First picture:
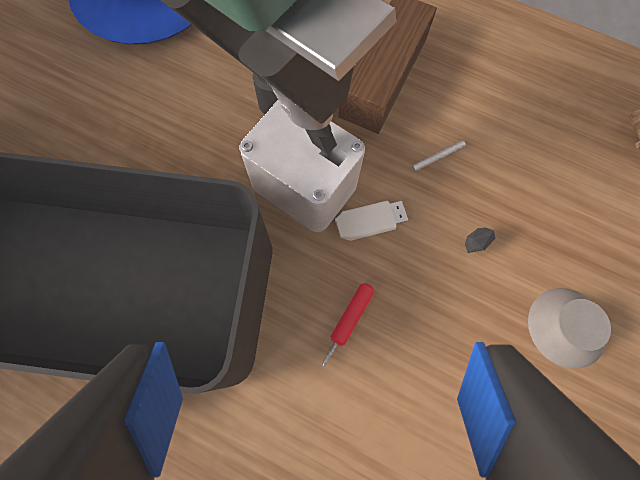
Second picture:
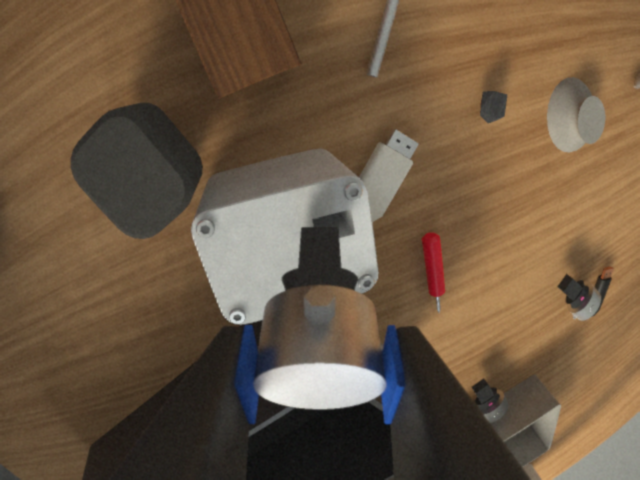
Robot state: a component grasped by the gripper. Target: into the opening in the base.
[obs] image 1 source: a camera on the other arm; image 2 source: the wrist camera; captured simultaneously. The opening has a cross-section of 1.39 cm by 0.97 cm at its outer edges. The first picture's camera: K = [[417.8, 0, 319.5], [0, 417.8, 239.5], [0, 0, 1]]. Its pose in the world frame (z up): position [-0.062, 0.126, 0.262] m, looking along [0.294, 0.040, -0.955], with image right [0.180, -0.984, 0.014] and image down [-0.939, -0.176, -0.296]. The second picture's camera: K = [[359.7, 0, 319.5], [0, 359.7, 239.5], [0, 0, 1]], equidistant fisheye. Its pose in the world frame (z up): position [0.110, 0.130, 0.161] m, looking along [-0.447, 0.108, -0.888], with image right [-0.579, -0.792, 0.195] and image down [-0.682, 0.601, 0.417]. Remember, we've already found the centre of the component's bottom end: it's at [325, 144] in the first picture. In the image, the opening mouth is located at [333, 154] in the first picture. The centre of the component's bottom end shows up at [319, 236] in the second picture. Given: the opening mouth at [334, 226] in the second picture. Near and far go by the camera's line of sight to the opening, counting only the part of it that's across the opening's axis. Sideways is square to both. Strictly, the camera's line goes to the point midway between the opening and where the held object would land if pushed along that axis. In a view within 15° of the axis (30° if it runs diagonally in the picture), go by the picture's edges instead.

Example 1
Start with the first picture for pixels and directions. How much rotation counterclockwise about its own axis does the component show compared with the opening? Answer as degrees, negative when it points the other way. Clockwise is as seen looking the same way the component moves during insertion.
-9
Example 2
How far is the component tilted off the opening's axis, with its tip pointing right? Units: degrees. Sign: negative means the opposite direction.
15
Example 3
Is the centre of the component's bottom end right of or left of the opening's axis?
Left
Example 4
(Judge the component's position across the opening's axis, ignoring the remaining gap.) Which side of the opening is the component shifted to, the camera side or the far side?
The far side, 3.1 mm.
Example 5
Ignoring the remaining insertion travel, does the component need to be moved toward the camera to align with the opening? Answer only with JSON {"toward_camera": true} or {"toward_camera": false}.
{"toward_camera": true}
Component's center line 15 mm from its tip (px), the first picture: [318, 130]
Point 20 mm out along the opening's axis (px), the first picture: [335, 135]
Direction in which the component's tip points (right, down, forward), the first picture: [0.25, 0.30, 0.92]
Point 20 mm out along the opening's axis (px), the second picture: [349, 252]
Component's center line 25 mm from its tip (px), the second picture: [319, 288]
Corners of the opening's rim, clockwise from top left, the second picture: [312, 218], [351, 209], [355, 234], [317, 243]
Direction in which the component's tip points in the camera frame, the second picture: [0.00, -0.58, 0.81]
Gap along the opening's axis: 4.4 mm
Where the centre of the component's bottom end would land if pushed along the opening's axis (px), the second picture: [317, 231]
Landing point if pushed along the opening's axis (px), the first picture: [324, 148]
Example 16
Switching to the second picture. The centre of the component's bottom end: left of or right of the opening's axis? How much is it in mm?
Left, 5.9 mm
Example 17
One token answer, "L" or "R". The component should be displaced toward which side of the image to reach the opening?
R
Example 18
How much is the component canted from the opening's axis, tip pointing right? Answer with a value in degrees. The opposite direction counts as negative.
15
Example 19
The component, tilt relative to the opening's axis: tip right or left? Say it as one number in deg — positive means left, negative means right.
-15
